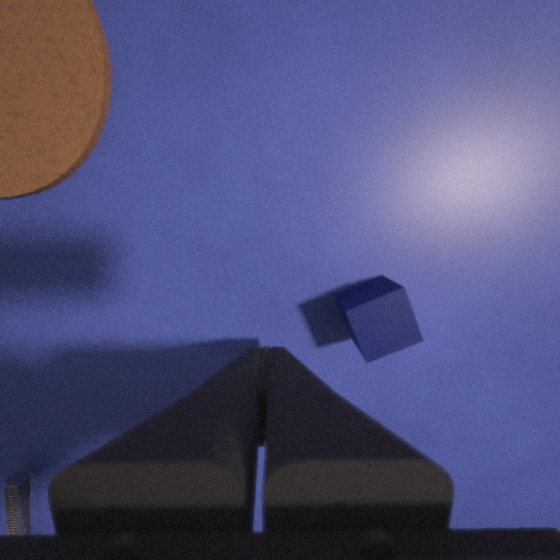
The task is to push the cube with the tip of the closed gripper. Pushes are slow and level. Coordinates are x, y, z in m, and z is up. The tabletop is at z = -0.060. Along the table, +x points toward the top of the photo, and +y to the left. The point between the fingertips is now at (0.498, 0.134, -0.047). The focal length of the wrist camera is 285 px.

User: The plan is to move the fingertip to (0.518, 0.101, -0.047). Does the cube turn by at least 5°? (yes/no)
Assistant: yes
